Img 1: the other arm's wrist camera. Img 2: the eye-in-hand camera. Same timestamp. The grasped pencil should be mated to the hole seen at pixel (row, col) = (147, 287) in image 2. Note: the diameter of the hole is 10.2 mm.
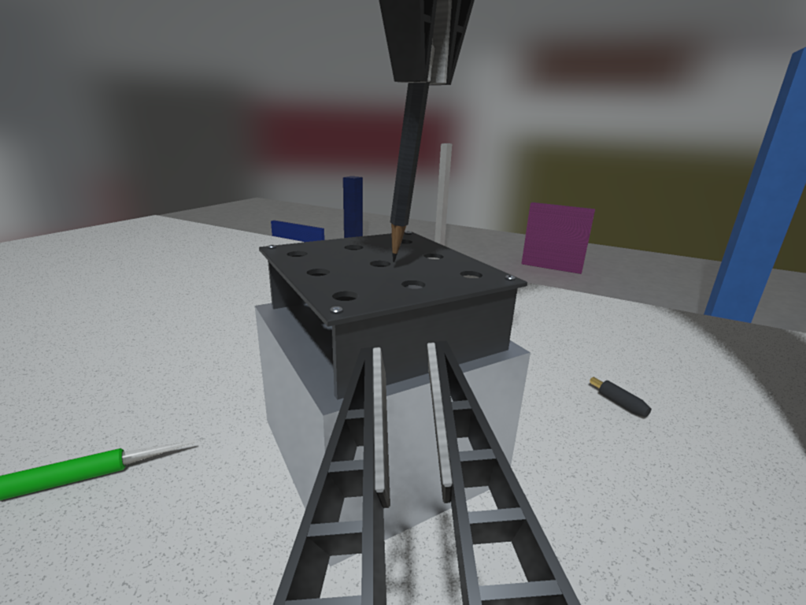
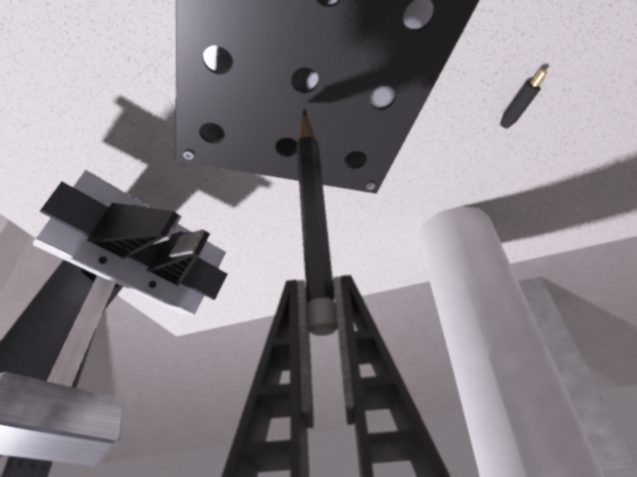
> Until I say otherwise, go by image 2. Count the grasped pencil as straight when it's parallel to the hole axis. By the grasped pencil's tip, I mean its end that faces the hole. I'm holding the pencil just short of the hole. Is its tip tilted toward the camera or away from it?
Toward the camera.

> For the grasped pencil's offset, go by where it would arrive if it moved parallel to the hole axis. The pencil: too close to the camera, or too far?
Too close

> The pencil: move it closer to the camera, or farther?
Farther

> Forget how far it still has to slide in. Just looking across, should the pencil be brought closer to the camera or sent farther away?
farther away

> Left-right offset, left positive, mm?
-7 mm
